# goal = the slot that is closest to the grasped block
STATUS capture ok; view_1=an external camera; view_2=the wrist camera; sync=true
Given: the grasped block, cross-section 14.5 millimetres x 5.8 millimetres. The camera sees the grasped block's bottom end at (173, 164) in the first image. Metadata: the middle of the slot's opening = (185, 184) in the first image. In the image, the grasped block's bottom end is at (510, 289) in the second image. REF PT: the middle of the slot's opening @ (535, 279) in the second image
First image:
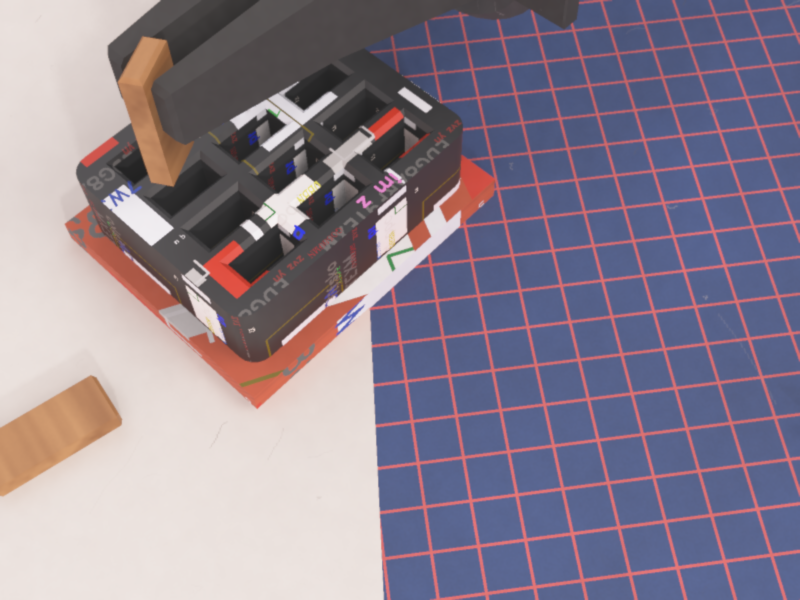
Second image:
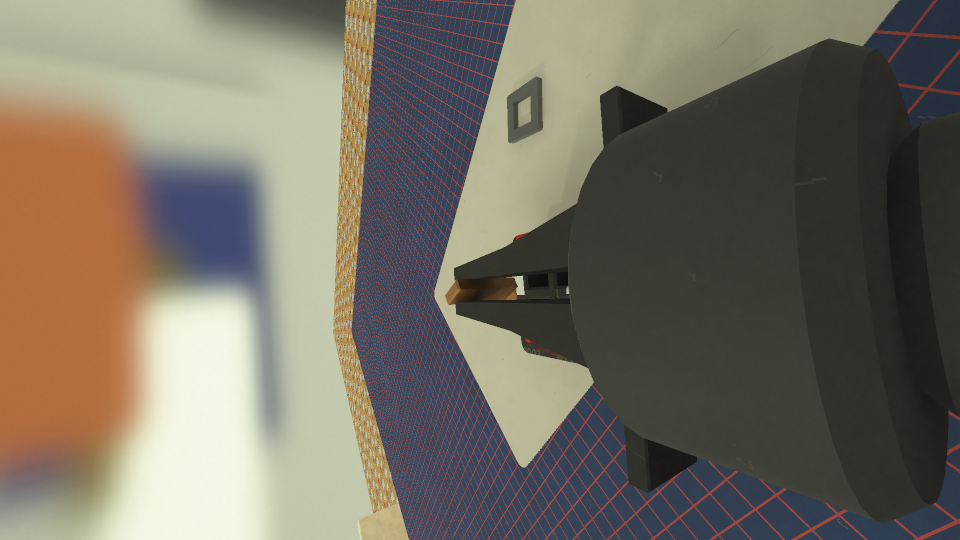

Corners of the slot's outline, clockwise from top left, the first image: (149, 194), (199, 155), (220, 173), (170, 213)
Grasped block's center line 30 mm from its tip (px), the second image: (461, 291)
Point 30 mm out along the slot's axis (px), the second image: (489, 283)
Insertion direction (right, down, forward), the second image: [0.86, -0.06, 0.51]
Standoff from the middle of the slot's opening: 15.2 mm
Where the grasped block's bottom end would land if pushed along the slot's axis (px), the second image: (532, 286)
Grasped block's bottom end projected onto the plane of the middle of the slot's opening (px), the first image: (185, 200)
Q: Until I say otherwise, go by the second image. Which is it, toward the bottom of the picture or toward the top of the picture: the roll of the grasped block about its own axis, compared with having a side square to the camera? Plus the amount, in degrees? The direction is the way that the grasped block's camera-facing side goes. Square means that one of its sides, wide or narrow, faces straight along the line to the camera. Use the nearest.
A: Up, 29 degrees
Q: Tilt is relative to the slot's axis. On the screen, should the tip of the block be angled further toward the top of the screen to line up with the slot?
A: Yes
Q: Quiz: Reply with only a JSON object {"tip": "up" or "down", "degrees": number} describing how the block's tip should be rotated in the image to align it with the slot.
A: {"tip": "up", "degrees": 3}
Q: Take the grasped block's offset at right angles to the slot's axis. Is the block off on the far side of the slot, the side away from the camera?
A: Yes
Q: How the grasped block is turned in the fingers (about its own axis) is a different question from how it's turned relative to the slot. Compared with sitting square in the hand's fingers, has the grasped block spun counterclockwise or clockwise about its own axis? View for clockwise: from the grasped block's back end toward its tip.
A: Counterclockwise
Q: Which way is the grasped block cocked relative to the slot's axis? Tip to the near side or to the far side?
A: Far side
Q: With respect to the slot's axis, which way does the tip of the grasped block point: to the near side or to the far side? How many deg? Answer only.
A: Far side, 2 degrees
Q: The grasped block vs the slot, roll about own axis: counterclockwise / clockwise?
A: Counterclockwise
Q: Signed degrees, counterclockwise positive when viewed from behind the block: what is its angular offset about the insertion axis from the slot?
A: +29
